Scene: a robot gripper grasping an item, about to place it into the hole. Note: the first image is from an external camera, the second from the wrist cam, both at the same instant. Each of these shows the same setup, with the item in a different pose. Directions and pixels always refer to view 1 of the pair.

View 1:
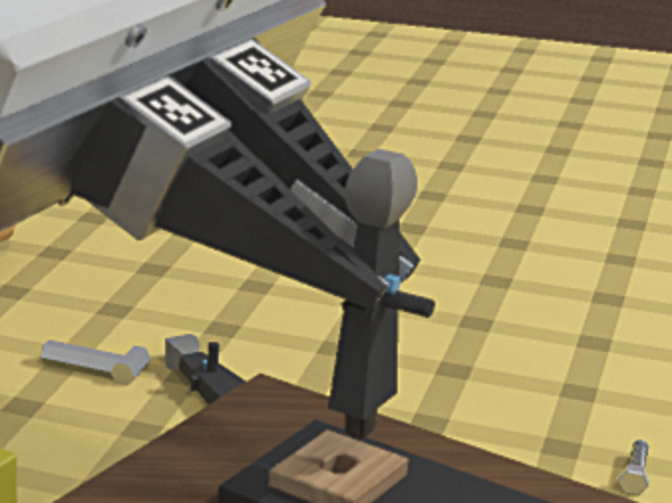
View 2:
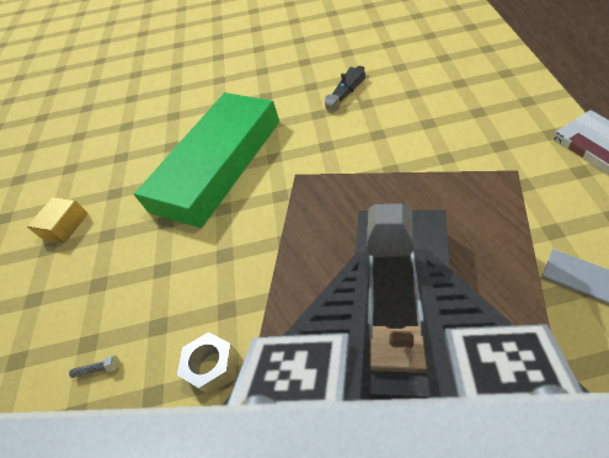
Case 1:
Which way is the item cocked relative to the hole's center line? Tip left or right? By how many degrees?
1° right
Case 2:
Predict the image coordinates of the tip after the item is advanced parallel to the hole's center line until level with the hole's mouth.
(356, 463)

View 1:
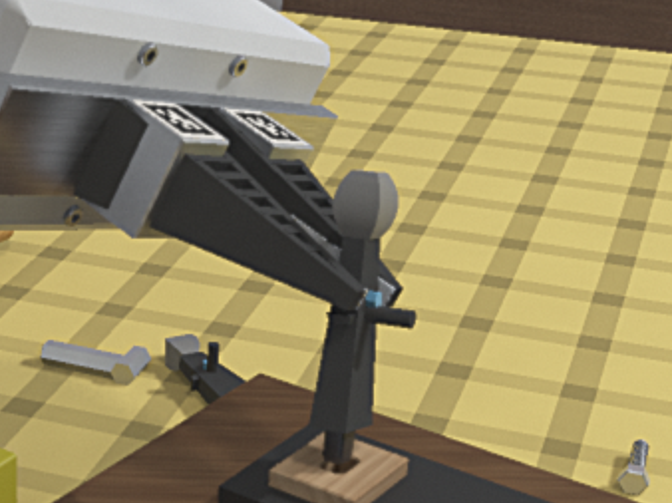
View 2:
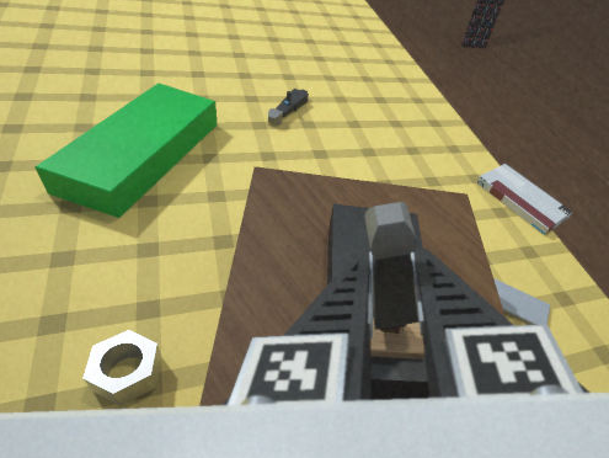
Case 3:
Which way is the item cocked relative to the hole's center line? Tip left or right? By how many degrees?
1° left
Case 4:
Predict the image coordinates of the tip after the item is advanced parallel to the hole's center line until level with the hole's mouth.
(336, 465)
